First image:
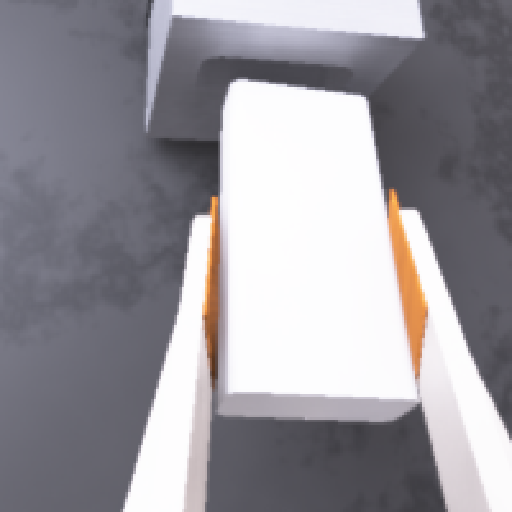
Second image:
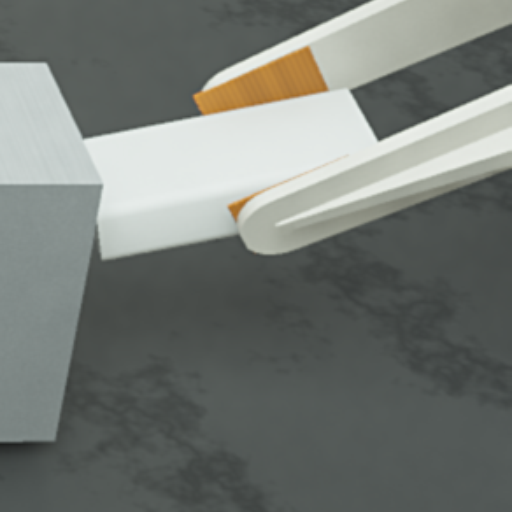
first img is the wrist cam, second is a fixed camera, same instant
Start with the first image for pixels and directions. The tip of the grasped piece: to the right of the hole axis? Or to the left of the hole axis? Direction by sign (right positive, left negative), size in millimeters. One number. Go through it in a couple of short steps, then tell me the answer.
Tip at (294, 108), hole at (273, 79)
Gap along the axis ≈ 8.1 mm
Pushed straight in, it lands at (292, 77)
Its miss has a component of 18.9 px right
Scale that way ≈ 4.17 px/mm
Offset = 18.9 / 4.17 = 4.5 mm
Final answer: 4.5

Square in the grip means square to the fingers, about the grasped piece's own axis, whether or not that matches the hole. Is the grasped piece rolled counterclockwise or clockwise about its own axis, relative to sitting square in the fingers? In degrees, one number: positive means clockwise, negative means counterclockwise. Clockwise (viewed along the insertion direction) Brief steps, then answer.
Across its tip, its midline runs from (226, 100) to (359, 117)
Square in the fingers, that would run from (225, 111) to (363, 105)
So it's rolled about 15° clockwise
Final answer: 15

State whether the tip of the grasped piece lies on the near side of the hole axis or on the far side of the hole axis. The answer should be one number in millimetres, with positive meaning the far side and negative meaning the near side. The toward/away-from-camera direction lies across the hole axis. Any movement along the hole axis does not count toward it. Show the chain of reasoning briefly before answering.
The first image: tip at (294, 108), hole at (273, 79)
The second image: tip at (87, 200), hole at (56, 217)
Let g be the gap along the axis, d the offset away from the first image's camera, and s the offset to the right in the first image
s ≈ 4.5 mm
In the first image it looks 7.0 mm out along the axis: 0.9 g + 0.43 d - 0.01 s = 7.0
In the second image it looks 7.2 mm out along the axis: 0.96 g - 0.21 d - 0.18 s = 7.2
Solving: g = 8.2 mm, d = -0.7 mm
Final answer: -0.7

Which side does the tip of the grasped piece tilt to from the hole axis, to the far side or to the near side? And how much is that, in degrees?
far side, 16°

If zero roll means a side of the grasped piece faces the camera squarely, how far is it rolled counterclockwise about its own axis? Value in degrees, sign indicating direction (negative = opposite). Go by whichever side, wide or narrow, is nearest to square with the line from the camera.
-18
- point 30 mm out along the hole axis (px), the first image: (279, 202)
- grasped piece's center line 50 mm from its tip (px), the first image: (310, 321)
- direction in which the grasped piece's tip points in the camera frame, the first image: [-0.01, -0.75, 0.66]
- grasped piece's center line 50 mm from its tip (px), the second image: (302, 158)
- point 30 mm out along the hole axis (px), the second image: (181, 216)
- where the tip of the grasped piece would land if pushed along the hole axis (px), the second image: (53, 200)

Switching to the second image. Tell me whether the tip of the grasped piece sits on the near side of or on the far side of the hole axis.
far side
